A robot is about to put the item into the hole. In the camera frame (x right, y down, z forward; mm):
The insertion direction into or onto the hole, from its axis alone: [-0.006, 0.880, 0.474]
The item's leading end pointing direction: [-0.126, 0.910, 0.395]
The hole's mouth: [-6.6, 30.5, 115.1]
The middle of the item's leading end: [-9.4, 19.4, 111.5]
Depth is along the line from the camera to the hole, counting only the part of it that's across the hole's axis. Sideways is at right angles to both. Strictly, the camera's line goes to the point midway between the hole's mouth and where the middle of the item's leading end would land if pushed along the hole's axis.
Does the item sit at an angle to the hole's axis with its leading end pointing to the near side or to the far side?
near side

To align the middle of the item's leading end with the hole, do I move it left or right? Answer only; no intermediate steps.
right

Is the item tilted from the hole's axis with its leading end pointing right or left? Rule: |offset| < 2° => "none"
left

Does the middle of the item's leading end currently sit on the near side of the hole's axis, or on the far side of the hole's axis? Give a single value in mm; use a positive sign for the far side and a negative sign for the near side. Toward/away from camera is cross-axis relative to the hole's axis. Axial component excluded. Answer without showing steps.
2.4
